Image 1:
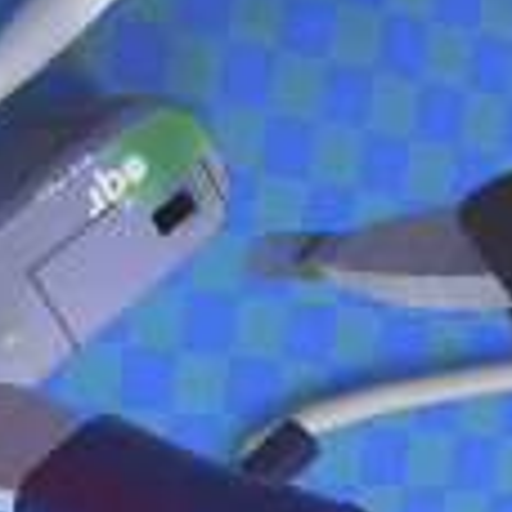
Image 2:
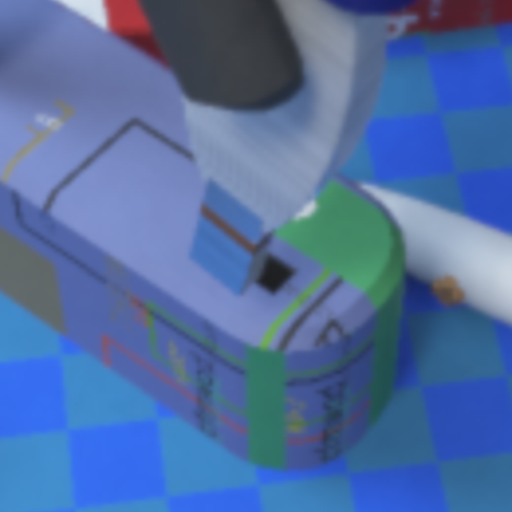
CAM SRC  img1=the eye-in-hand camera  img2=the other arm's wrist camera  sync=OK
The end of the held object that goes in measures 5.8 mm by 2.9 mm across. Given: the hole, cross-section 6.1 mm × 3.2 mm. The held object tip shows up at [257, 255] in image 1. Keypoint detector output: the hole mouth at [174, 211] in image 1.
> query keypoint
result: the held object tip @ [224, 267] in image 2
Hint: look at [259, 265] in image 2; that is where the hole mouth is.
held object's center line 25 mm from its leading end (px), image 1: [420, 254]
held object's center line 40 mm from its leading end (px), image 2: [296, 17]
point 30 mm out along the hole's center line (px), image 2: [255, 50]
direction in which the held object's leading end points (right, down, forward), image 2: [-0.19, 0.43, 0.88]
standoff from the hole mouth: 9.9 mm
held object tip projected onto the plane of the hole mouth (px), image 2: [226, 330]
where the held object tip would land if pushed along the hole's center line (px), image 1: [214, 247]

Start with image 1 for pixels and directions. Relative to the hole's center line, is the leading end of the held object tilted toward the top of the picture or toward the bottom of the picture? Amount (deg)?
down, 7°

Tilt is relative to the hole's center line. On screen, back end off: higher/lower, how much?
Higher, 7°

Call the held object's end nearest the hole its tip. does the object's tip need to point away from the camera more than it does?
yes

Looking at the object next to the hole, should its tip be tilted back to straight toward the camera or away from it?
Its tip should be tilted back away from the camera.

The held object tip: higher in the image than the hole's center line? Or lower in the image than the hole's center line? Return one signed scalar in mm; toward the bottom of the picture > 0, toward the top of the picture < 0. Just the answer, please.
3.8

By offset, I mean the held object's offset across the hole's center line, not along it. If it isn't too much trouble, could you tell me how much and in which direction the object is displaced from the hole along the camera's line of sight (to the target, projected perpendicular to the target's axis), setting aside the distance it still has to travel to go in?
6.9 mm away from the camera

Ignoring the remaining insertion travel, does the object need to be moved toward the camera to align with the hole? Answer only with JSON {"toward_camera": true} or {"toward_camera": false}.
{"toward_camera": true}

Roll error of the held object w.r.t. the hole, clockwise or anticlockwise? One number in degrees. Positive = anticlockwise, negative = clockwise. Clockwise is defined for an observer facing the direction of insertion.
0

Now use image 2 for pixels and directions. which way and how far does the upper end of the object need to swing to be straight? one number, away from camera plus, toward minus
+10°
